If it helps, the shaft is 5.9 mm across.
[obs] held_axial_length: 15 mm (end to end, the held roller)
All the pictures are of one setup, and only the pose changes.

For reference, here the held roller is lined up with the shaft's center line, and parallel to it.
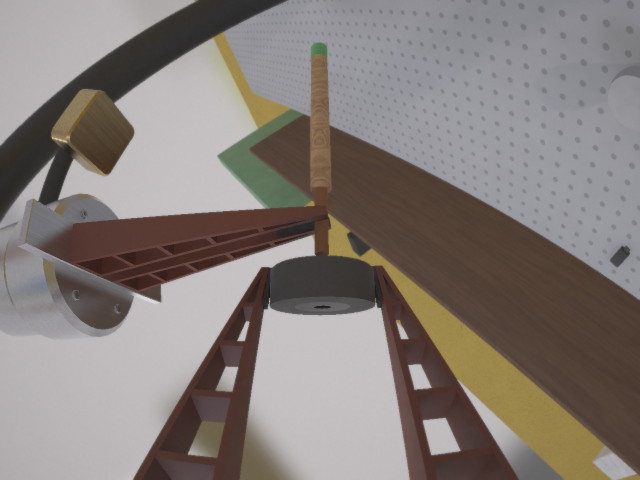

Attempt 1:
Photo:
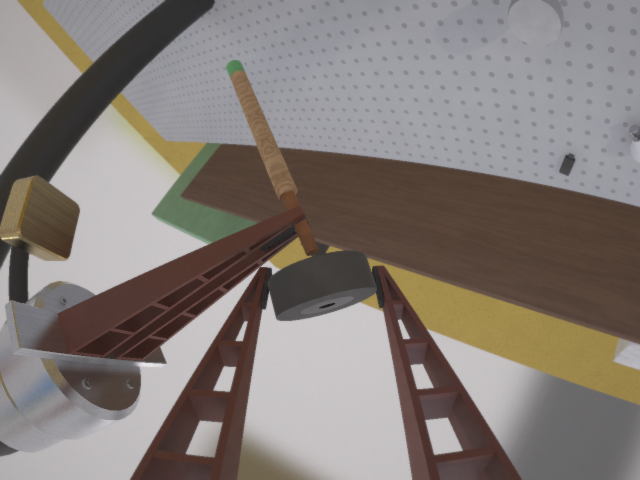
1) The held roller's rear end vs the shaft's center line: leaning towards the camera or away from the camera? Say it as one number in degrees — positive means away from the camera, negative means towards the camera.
1.2
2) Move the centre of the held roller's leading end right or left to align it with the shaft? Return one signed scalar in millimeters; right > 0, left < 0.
1
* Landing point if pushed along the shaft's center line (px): (309, 253)
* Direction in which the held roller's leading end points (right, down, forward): [-0.27, -0.90, 0.34]

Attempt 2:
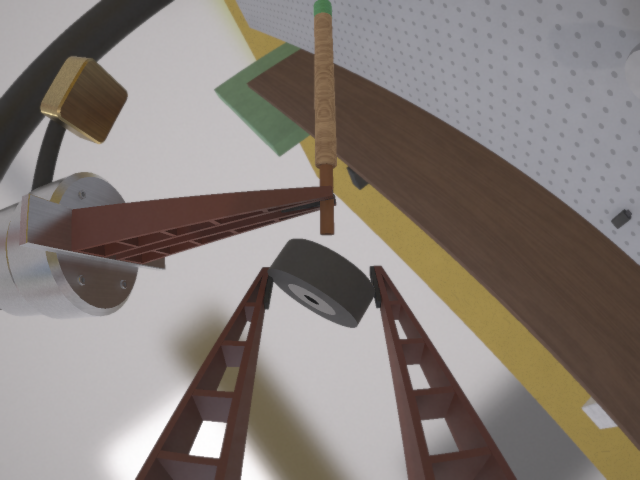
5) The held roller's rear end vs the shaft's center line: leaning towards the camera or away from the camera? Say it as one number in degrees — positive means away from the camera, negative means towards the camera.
-15.8
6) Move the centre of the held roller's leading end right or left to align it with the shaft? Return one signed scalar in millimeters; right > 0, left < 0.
-1
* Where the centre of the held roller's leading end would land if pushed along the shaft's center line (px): (330, 234)
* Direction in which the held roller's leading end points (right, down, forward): [0.52, -0.78, 0.35]

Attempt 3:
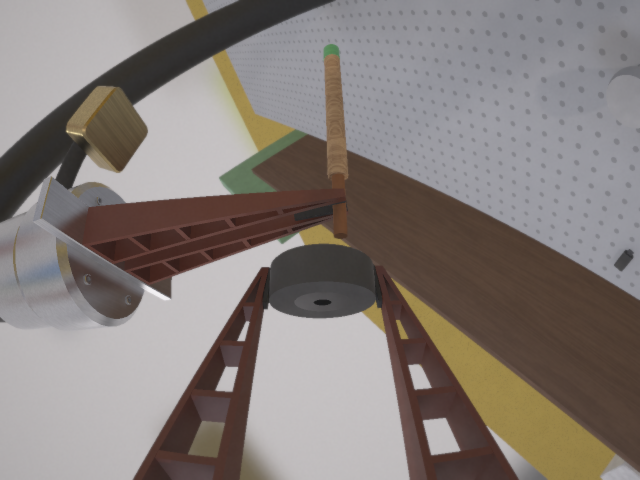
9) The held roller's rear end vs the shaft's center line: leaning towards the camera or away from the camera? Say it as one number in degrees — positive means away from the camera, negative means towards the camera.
-5.1
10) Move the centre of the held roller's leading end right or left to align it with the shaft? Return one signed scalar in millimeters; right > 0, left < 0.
8
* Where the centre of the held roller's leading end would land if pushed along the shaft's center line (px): (321, 238)
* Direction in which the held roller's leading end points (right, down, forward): [-0.02, -0.87, 0.49]

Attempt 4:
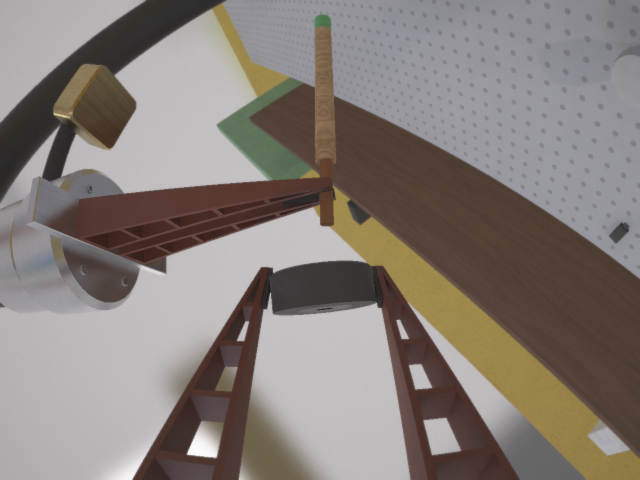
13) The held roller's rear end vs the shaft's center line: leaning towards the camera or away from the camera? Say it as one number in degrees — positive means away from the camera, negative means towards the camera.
0.0
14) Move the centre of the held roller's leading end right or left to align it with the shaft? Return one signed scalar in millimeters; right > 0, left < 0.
3
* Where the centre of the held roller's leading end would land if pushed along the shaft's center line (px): (320, 224)
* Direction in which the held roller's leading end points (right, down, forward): [-0.11, -0.96, 0.27]
